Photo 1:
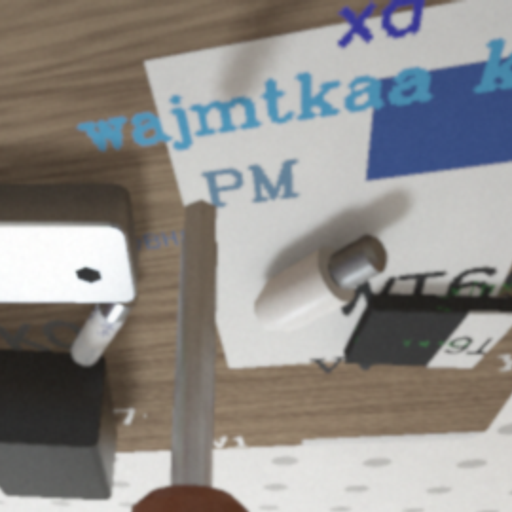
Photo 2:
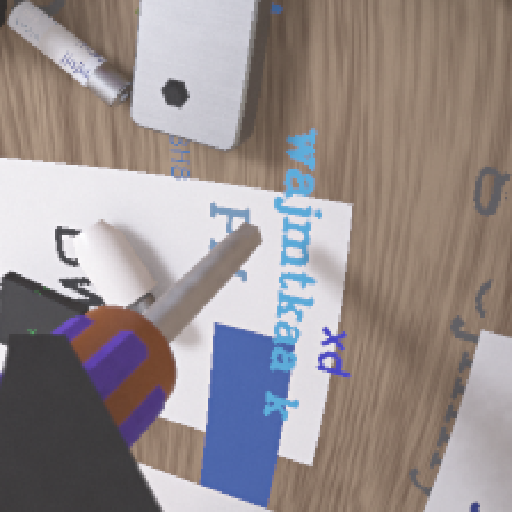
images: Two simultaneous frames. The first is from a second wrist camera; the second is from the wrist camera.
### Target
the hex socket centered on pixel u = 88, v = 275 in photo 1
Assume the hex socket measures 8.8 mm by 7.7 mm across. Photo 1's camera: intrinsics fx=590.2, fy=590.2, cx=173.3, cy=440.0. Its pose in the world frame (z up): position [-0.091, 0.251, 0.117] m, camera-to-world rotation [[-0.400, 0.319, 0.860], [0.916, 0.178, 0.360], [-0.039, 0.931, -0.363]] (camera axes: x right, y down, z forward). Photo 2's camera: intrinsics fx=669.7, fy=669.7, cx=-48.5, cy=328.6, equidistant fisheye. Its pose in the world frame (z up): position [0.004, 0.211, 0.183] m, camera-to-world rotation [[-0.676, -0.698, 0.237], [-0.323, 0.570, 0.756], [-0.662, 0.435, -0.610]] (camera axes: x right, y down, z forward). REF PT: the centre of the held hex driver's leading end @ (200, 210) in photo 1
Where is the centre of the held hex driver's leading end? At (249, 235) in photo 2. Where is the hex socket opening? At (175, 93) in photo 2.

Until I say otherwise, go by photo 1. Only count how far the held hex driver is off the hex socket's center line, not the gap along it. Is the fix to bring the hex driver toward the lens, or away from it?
Away from the lens, 33.2 mm.
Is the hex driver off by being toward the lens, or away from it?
Toward the lens, 33.2 mm.
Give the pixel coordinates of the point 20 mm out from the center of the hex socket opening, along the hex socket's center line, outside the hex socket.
(81, 336)
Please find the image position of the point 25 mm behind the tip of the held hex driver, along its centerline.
(197, 301)
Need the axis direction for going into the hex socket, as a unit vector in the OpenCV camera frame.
[0.04, -0.93, 0.36]
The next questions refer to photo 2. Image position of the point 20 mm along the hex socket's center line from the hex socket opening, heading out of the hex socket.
(142, 105)
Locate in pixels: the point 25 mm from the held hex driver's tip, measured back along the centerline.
(216, 269)
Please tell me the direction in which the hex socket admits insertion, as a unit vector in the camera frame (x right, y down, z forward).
[0.66, -0.43, 0.61]
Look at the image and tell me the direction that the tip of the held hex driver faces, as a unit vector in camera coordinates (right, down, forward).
[0.66, -0.43, 0.61]
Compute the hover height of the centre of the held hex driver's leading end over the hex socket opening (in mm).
3.6
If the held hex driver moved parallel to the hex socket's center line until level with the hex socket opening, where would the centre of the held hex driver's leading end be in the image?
(253, 231)
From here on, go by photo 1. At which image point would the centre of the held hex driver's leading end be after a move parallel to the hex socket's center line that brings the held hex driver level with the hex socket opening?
(201, 198)
